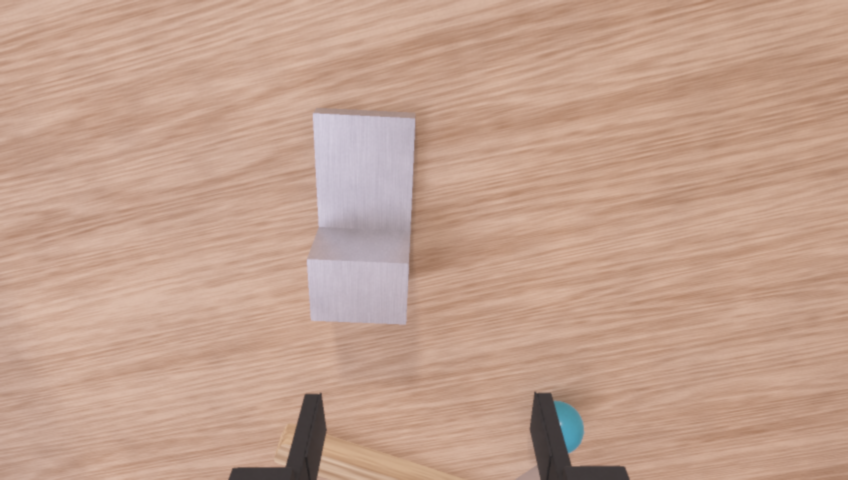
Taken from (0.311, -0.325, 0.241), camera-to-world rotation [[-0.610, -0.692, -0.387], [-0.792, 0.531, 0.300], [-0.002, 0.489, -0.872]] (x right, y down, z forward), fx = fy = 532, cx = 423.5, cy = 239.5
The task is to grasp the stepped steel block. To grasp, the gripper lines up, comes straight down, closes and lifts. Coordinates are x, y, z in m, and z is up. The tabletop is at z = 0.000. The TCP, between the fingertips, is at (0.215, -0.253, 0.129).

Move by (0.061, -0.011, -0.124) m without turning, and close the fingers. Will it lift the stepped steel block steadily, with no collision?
No.

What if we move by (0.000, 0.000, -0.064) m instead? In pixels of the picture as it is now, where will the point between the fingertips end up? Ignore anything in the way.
(427, 288)

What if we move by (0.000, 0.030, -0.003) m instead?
(353, 443)

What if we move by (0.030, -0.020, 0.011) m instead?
(418, 339)

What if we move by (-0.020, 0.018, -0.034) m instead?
(422, 391)

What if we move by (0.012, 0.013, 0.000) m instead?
(367, 406)

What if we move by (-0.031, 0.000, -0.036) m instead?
(478, 383)

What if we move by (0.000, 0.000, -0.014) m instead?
(427, 377)
